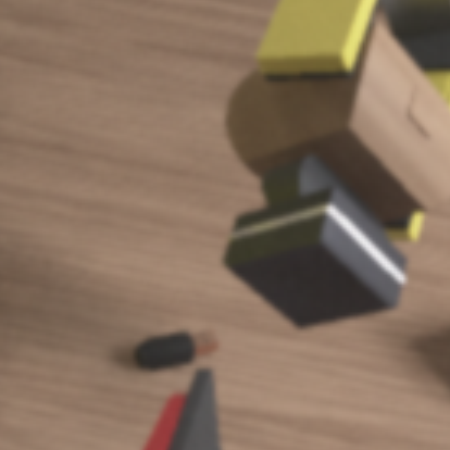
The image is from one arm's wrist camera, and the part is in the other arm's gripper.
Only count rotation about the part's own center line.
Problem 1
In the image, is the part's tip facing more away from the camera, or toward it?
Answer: toward
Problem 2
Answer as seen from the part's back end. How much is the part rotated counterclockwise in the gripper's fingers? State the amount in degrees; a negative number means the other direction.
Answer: -19
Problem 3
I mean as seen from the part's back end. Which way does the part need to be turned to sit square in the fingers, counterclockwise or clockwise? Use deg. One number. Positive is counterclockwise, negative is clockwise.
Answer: +19
